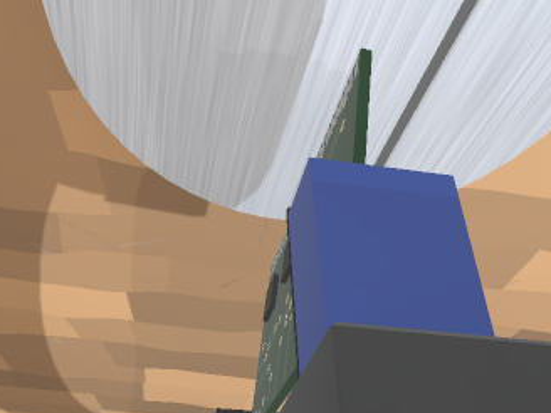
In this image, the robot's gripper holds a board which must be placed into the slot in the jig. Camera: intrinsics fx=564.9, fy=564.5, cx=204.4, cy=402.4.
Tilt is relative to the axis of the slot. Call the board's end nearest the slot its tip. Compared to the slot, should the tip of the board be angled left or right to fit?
Left.

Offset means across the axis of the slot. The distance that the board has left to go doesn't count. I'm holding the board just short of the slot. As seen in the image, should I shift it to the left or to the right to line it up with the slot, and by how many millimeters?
To the right, 18.6 mm

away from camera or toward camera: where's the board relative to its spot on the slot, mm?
toward camera, 12.4 mm

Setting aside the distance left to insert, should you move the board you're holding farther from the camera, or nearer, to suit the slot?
Farther
